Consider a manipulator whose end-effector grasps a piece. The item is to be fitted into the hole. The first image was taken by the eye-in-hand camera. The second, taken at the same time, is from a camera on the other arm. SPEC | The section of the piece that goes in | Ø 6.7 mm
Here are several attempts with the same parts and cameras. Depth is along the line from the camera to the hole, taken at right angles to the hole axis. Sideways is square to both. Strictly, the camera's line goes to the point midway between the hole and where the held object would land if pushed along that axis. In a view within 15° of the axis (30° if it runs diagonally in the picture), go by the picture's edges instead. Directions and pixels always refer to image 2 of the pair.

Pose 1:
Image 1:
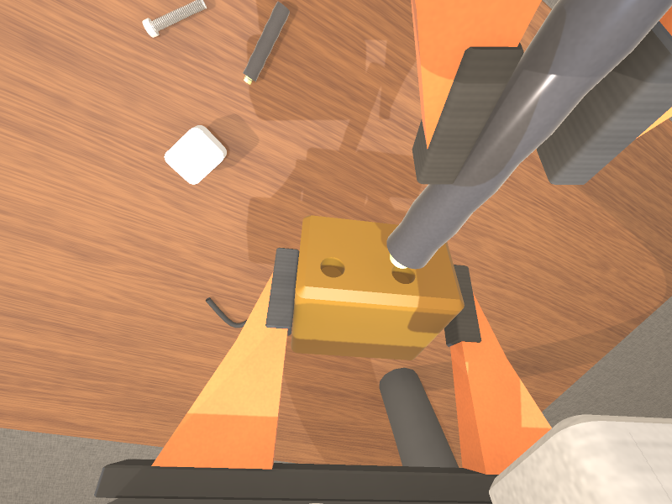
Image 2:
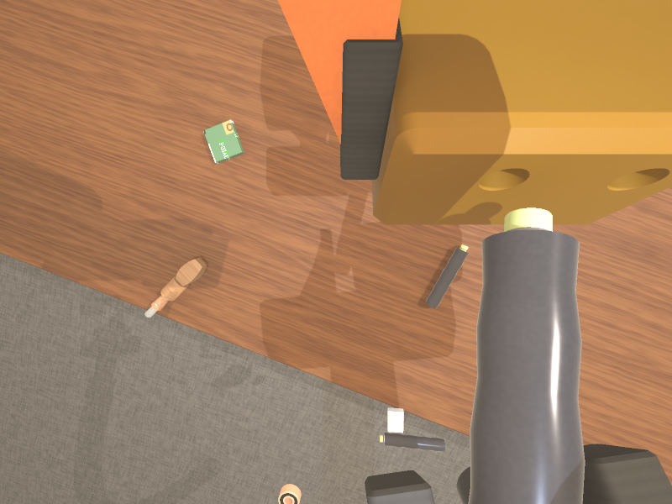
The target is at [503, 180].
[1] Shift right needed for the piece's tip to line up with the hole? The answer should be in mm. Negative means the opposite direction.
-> -2.5

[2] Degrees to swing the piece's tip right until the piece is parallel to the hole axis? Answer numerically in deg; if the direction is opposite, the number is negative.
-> -9

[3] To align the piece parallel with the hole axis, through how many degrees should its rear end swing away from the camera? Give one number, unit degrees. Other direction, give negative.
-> +6

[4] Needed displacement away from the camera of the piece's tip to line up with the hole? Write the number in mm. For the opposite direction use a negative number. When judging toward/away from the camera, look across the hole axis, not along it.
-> -2.1
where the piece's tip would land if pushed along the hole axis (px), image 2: [521, 181]

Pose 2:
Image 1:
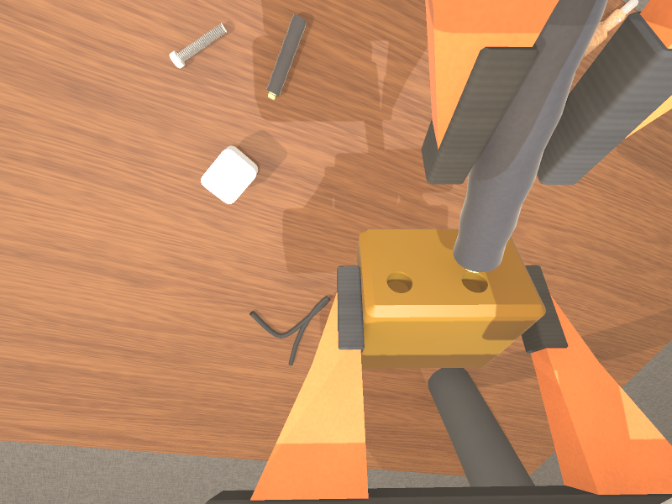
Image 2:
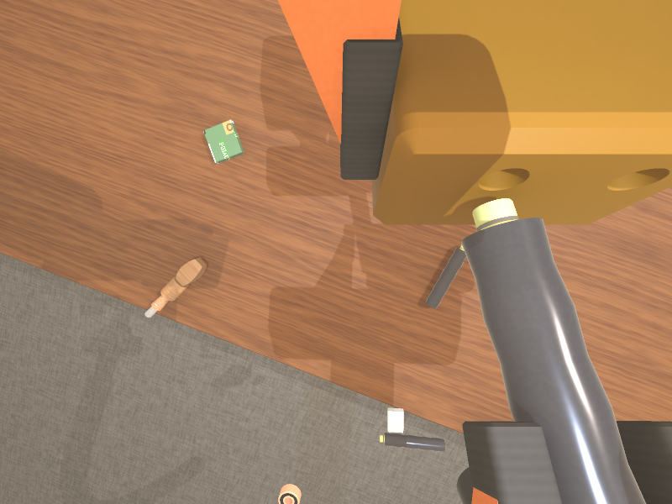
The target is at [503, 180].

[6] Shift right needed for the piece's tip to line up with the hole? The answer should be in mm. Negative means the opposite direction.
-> +2.4

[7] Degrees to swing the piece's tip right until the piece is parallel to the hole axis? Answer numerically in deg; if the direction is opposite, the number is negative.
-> +8

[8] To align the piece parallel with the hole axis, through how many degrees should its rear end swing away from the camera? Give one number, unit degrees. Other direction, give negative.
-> -5

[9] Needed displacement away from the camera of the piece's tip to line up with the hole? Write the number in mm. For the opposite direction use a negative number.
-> -3.9
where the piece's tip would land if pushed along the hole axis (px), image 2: [489, 192]

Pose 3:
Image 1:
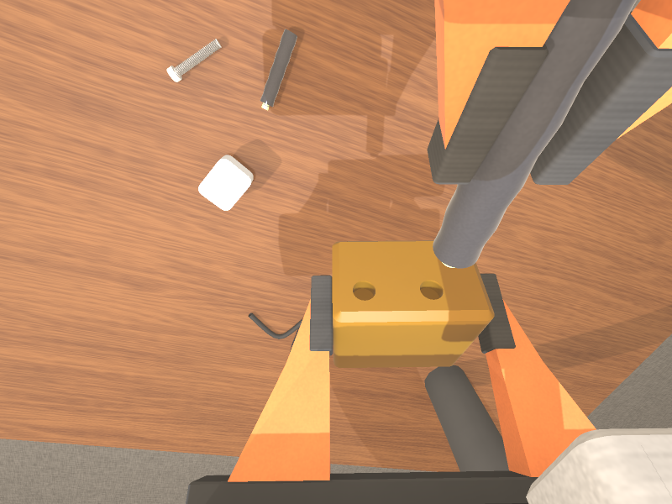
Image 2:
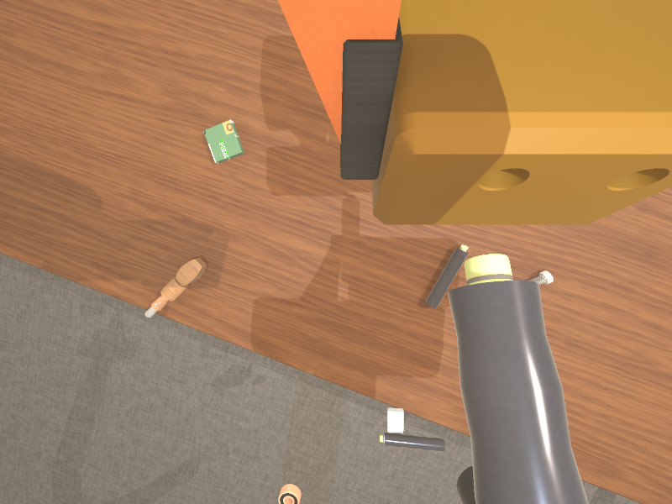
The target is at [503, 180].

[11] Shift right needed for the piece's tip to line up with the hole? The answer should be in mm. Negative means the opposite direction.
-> +4.3

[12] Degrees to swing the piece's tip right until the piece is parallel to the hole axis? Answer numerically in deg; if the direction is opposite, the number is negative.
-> +2

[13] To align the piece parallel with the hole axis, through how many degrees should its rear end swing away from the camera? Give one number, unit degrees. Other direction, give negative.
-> +2

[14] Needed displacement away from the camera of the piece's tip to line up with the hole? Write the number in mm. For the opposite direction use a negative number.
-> -0.8
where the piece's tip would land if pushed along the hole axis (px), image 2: [476, 188]

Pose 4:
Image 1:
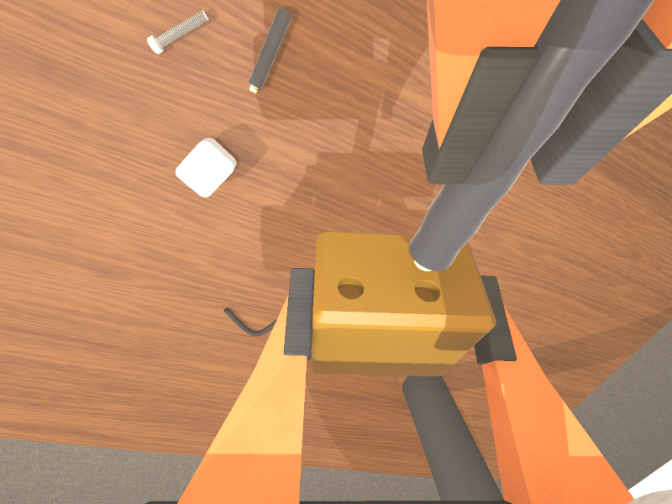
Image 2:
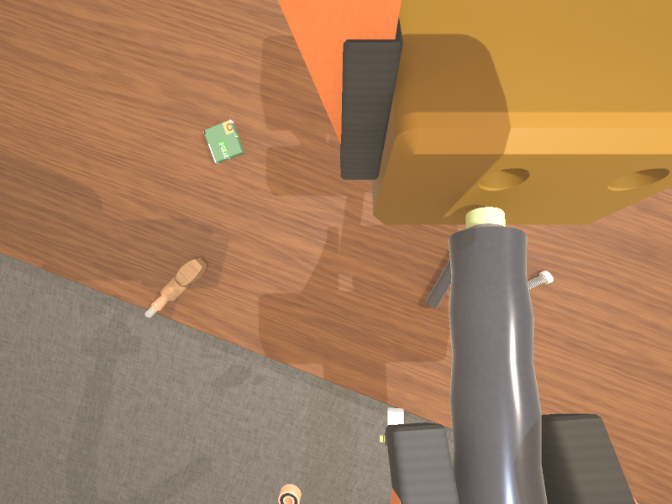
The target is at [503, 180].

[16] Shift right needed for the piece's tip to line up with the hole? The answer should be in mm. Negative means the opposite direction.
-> +3.7

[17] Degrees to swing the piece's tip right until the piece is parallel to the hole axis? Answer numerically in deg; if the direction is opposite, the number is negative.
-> -4

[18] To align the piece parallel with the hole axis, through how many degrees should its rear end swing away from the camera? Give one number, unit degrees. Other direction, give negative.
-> +3

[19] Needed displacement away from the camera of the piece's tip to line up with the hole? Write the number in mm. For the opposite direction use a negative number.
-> -7.3
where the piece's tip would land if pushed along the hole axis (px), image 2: [482, 201]
